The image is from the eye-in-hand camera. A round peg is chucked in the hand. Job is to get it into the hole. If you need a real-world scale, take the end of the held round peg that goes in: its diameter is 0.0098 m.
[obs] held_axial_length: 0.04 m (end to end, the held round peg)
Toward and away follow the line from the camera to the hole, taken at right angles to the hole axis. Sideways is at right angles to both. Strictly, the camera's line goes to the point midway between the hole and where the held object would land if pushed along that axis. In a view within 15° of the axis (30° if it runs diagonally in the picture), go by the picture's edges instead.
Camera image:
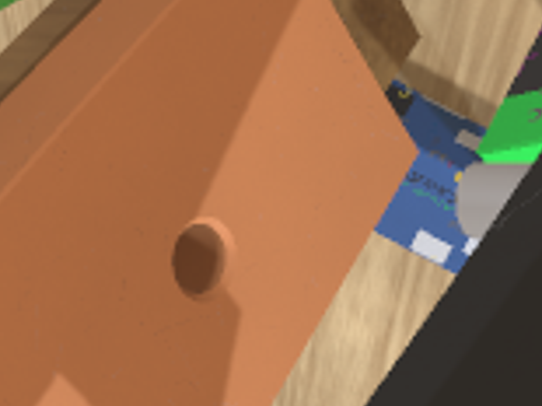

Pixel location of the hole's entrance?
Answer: (205, 259)

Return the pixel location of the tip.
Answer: (477, 200)

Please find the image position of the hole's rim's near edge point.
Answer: (178, 256)

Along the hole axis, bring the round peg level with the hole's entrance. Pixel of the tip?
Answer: (254, 182)

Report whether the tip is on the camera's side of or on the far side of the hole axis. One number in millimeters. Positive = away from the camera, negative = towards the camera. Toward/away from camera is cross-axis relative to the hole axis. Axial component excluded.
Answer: +8.3

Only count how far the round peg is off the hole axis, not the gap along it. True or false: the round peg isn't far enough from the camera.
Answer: False
